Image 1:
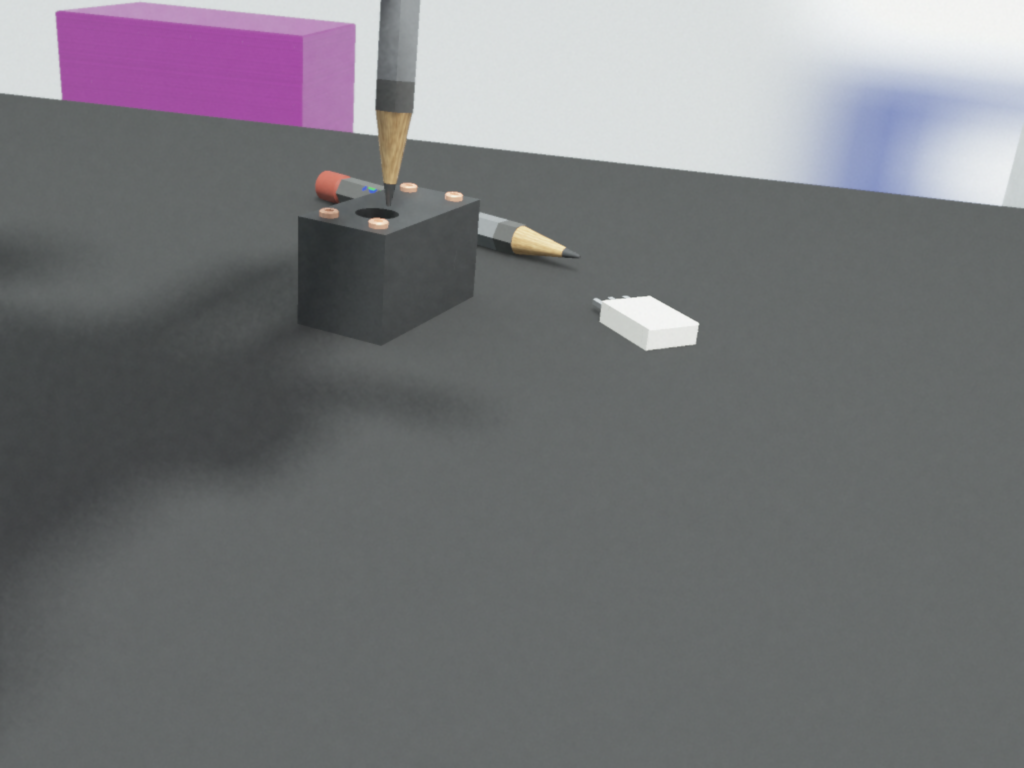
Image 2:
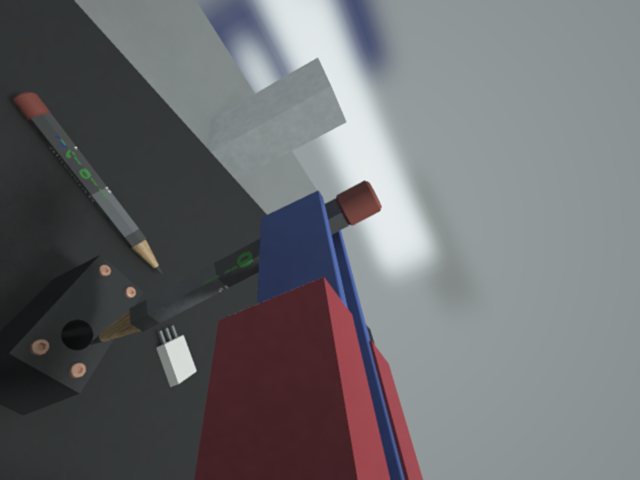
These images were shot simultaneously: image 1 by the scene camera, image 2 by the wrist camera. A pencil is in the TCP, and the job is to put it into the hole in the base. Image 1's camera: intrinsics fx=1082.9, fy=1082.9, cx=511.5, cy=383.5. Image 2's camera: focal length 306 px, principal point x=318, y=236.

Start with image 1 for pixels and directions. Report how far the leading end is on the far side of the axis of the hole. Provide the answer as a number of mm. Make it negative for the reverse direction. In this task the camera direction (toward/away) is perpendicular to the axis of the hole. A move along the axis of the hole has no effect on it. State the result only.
-4.1
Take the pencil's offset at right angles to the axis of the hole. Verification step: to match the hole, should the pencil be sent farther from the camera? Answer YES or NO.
YES
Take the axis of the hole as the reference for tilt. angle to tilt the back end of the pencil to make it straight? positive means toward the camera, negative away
+5°
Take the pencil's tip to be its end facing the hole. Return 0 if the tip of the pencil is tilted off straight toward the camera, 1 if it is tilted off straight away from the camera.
0
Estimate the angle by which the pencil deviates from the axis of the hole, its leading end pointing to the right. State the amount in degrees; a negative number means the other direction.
-1
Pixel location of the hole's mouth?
x=377, y=213
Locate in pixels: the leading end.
x=388, y=206
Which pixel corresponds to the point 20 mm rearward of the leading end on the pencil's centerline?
x=393, y=126
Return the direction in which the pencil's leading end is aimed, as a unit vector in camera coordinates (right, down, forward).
[-0.09, 0.95, 0.31]
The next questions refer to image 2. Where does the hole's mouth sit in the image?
x=77, y=334
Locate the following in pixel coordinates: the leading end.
x=91, y=343
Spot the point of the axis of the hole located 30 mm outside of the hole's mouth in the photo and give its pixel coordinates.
x=140, y=306
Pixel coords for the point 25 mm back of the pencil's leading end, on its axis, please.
x=144, y=315
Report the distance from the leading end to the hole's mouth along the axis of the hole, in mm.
3.1
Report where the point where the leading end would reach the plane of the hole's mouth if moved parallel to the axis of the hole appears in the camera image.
x=85, y=346
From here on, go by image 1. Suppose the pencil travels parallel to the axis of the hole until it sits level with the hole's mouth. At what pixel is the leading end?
x=388, y=218
